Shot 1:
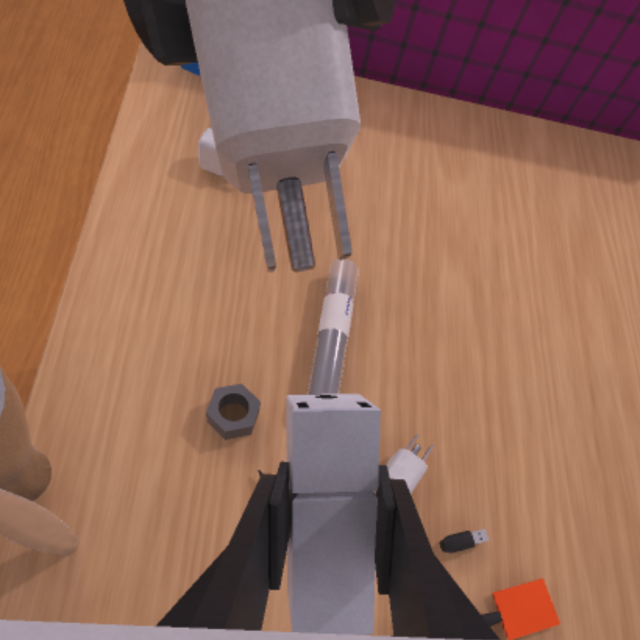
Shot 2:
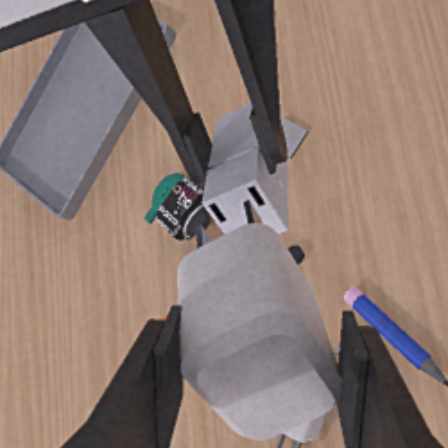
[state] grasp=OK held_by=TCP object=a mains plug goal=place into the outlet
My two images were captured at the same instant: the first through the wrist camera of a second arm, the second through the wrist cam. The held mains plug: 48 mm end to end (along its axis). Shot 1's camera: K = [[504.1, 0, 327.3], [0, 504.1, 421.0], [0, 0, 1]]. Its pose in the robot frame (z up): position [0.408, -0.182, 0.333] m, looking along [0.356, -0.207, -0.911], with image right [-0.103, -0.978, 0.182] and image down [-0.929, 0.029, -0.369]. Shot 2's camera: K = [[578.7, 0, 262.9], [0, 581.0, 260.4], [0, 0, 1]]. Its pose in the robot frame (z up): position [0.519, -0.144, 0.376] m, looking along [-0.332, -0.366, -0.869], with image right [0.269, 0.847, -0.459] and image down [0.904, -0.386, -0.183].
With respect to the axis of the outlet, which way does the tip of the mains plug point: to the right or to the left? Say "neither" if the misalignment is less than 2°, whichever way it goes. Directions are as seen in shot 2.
left
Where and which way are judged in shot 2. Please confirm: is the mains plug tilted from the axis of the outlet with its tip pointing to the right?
no
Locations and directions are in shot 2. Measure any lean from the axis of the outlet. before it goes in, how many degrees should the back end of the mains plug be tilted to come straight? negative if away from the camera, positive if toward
-6°
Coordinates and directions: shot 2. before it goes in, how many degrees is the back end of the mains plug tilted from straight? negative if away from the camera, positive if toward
+6°
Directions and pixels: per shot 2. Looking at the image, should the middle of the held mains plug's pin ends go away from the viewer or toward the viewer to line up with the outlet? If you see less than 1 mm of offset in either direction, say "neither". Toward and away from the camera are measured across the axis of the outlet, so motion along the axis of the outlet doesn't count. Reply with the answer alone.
away
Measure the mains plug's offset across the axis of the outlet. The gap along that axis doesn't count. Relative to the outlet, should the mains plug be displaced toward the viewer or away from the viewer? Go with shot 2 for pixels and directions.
Away from the viewer
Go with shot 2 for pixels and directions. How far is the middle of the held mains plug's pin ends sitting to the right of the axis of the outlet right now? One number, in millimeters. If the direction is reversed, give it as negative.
-1.4
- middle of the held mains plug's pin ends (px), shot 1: [306, 267]
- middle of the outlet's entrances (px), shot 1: [329, 400]
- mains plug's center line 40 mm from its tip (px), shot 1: [262, 14]
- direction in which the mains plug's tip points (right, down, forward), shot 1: [0.17, 0.96, 0.22]
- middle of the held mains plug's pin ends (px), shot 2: [238, 237]
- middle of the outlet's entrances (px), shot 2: [245, 217]
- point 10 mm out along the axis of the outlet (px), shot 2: [244, 239]
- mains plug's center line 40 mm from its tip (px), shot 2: [262, 358]
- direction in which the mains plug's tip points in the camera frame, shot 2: [-0.14, -0.59, 0.80]
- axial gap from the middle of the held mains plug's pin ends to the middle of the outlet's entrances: 26.3 mm
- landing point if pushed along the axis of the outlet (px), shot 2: [244, 176]
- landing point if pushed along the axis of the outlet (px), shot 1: [305, 411]
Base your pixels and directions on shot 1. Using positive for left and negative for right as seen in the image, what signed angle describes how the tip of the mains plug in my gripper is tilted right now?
-11°
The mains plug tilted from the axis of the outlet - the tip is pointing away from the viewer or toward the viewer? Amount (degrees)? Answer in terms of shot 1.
away, 1°
